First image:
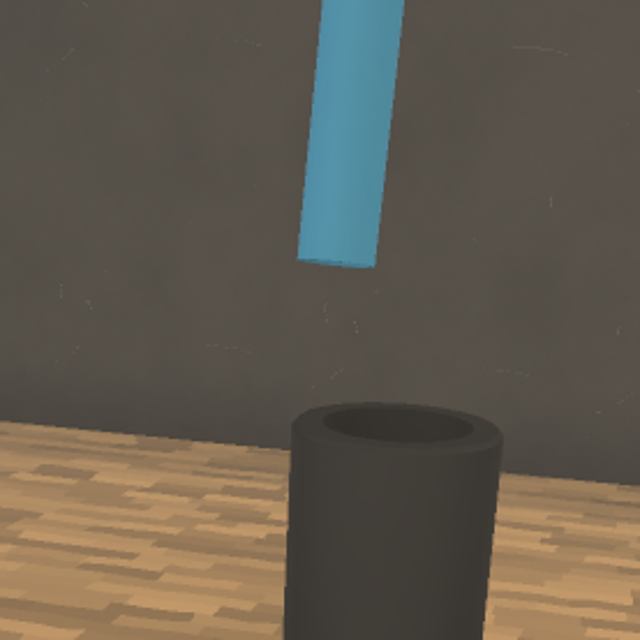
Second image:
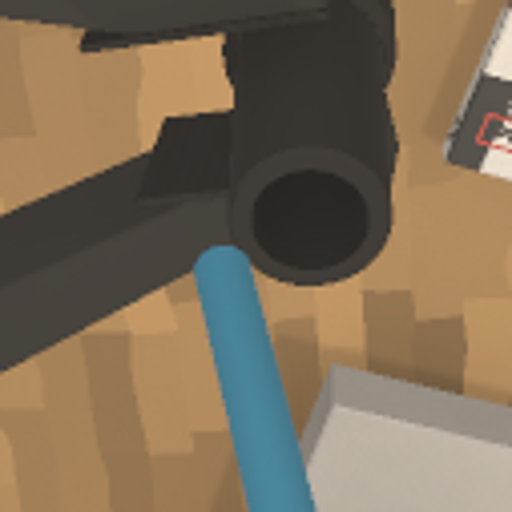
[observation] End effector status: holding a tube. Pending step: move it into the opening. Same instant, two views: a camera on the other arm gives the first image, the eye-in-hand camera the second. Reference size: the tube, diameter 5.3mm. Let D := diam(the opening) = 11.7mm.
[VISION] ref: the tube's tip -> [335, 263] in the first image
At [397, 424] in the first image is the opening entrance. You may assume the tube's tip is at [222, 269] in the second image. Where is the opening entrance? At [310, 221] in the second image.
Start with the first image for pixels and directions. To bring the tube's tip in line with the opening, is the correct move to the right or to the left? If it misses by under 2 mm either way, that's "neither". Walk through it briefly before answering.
Tip at [335, 263], opening at [397, 424]
Gap along the axis ≈ 12.4 mm
Pushed straight in, it lands at [326, 442]
Its miss has a component of 69.6 px to the left
Scale that way ≈ 13.43 px/mm
Offset = 69.6 / 13.43 = 5.2 mm
Answer: Right
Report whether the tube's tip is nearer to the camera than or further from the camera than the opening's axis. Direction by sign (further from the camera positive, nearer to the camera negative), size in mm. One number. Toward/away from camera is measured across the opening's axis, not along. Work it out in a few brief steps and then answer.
The first image: tip at [335, 263], opening at [397, 424]
The second image: tip at [222, 269], opening at [310, 221]
Let g be the gap along the axis, d the offset away from the first image's camera, and s the offset to the right in the first image
s ≈ -5.2 mm
In the first image it looks 10.5 mm out along the axis: 0.98 g + 0.22 d + 0.01 s = 10.5
In the second image it looks -8.2 mm across the axis (right is positive): 0.96 d + 0.27 s = -8.2
Solving: g = 12.4 mm, d = -7.1 mm
Answer: -7.1
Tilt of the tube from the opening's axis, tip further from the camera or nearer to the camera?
Nearer
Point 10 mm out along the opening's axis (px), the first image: [407, 289]
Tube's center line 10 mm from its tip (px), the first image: [352, 107]
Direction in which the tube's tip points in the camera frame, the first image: [-0.10, 0.97, 0.24]
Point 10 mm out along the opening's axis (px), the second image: [310, 281]
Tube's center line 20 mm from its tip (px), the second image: [256, 406]
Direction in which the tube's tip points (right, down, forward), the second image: [-0.18, -0.70, 0.69]
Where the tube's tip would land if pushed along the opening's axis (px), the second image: [226, 194]
